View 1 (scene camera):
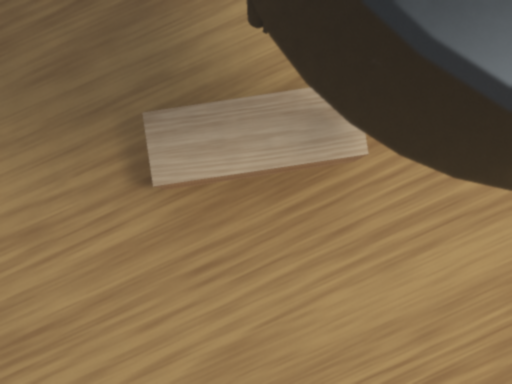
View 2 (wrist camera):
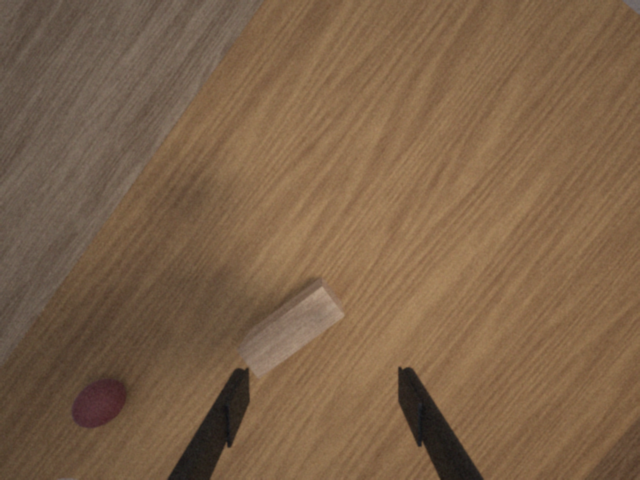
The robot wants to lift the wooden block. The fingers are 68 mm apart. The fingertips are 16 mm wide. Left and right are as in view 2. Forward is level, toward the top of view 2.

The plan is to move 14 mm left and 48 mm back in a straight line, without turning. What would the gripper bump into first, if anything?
Nothing
